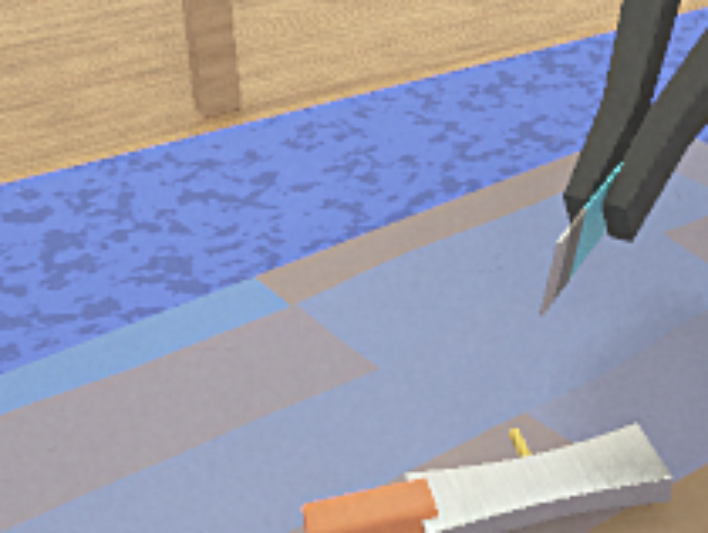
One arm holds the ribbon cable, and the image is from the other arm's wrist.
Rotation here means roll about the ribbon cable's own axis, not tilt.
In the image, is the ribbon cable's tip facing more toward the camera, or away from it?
toward
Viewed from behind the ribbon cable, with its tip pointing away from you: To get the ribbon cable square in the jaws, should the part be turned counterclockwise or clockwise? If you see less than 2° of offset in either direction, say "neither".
clockwise
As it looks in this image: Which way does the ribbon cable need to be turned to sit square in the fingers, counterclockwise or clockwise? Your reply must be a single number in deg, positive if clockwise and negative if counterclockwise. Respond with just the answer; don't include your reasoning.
-13.6
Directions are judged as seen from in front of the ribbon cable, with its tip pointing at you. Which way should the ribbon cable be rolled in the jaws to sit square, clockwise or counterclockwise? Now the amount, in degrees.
counterclockwise, 13.6°
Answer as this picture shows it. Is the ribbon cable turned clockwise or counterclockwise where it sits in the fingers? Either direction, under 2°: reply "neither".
clockwise
